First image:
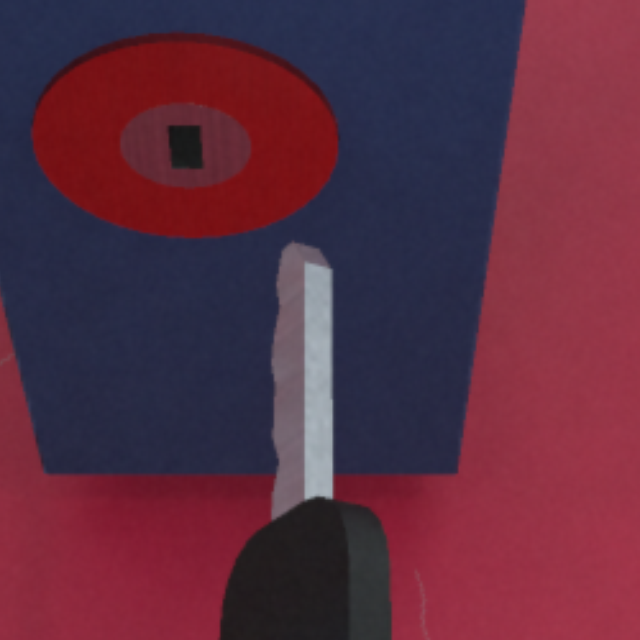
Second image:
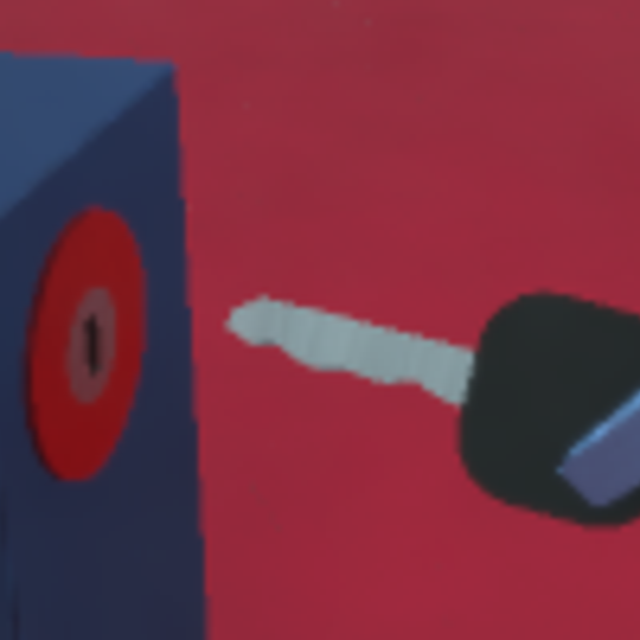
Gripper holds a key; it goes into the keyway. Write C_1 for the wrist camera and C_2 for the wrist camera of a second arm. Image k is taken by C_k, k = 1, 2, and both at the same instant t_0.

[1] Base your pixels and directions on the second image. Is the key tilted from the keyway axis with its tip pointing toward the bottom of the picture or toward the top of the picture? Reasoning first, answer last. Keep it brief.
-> Tip at [232, 320]
30 mm back along its center line: [511, 392]
If it were straight, that would be at [515, 360]
The difference has a component of 32.5 px toward the bottom of the picture
At about 9.86 px/mm, that's 32.5 / 9.86 = 3.3 mm
Its back end leans asin(3.3 / 30) = 6° that way, so its tip points toward the top of the picture
=> up
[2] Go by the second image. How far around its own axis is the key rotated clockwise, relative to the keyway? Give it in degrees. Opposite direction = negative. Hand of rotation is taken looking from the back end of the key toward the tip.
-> 29
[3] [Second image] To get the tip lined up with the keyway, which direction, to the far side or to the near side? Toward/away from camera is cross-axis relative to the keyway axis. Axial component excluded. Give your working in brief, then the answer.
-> The second image: tip at [232, 320], keyway at [92, 346]
The first image: tip at [300, 249], keyway at [185, 146]
Let g be the gap along the axis, d the offset away from the second image's camera, and s the offset downward in the second image
s ≈ -4.5 mm
In the second image it looks 14.1 mm out along the axis: 0.92 g + 0.39 d = 14.1
In the first image it looks 10.6 mm across the axis (right is positive): 0.92 d - 0.4 s = 10.6
Solving: g = 11.3 mm, d = 9.6 mm
=> near side
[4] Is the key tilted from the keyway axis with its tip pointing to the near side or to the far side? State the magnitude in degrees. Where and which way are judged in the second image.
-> 3 degrees to the near side
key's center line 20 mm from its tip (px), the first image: [300, 456]
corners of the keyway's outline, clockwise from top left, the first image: [167, 124], [200, 124], [203, 168], [171, 168]
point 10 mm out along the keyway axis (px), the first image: [182, 234]
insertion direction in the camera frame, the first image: [0.00, -0.86, 0.51]
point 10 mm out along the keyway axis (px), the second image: [184, 357]
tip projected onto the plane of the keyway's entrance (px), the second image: [132, 308]
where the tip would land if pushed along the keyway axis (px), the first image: [300, 151]
